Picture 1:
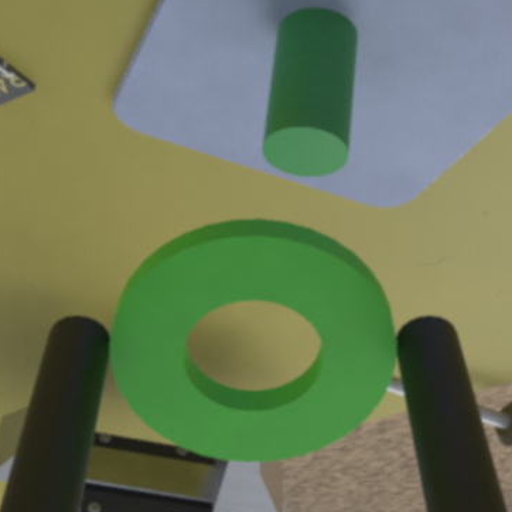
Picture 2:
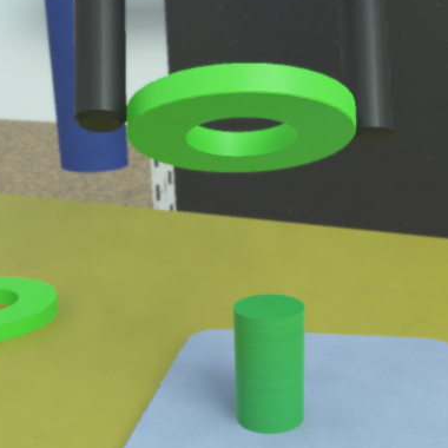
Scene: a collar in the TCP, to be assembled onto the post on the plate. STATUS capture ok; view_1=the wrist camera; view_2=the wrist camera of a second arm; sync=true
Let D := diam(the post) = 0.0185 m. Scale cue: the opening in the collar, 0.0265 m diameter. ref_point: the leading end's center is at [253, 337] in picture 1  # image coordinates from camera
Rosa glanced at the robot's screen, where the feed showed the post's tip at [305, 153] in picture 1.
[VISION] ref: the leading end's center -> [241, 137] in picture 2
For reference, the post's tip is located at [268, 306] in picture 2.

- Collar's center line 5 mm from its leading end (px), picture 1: [253, 354]
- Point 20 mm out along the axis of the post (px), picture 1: [296, 234]
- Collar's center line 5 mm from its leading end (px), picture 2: [240, 117]
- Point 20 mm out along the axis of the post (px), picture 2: [267, 231]
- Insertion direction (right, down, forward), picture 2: [0.02, 0.93, 0.37]
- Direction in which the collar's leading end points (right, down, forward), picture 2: [0.03, 0.99, -0.13]
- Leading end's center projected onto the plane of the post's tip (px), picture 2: [245, 309]
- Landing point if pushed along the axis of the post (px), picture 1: [275, 151]
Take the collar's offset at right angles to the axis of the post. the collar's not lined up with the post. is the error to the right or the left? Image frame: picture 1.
to the left
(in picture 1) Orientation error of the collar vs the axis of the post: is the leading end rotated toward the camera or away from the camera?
Away
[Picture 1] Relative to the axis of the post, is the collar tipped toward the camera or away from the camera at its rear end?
Toward
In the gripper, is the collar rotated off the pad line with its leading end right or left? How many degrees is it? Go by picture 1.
0.0°
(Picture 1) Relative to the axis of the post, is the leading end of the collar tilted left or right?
Left
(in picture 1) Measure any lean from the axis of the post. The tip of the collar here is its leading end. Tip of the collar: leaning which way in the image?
Left
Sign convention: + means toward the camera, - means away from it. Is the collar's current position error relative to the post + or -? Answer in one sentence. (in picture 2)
The error is +.
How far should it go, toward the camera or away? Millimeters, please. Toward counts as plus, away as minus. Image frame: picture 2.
-2 mm
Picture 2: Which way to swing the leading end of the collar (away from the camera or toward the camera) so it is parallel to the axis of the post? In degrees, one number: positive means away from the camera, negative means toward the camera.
29.4
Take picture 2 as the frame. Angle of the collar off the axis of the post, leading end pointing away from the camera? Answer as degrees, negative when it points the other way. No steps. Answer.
-29.4
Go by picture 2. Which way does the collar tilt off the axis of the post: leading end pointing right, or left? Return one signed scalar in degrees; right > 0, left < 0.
0.7
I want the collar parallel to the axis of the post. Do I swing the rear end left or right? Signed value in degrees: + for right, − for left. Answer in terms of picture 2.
0.7
